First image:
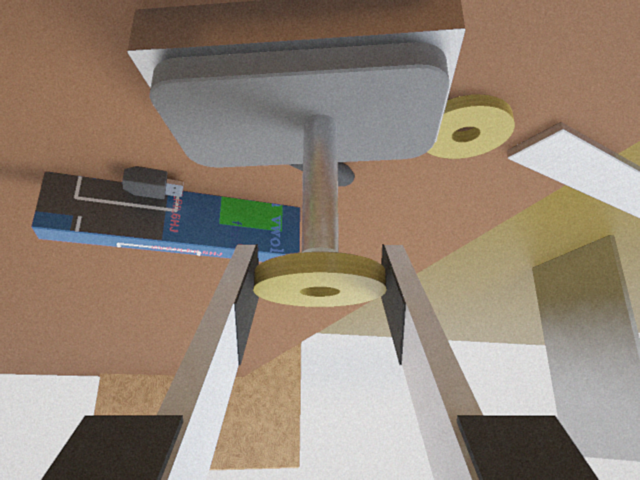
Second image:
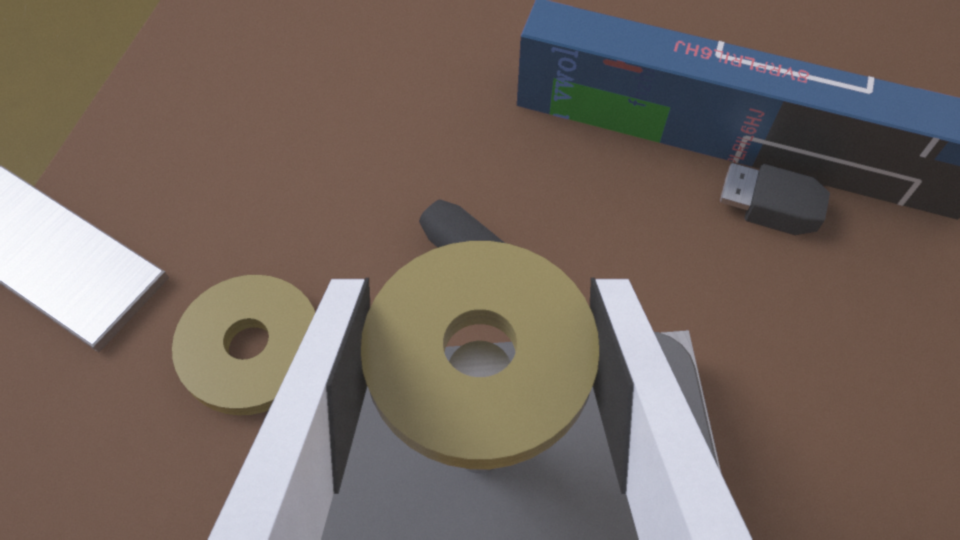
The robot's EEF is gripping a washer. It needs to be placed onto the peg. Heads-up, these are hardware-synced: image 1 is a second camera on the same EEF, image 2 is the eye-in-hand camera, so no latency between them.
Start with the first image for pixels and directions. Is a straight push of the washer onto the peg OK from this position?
Yes. It's lined up and straight, so push it straight on.
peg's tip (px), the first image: (320, 254)
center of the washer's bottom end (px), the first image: (319, 272)
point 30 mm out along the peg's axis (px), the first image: (320, 348)
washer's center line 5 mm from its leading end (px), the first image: (320, 288)
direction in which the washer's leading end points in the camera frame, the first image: [0.00, -0.93, 0.36]
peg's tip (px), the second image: (479, 370)
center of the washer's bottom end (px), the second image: (480, 356)
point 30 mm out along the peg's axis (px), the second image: (479, 297)
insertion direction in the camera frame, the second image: [0.00, 0.48, 0.88]
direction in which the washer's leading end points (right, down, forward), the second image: [0.00, 0.49, 0.87]
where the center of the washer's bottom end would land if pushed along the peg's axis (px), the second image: (480, 370)
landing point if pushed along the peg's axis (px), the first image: (319, 254)
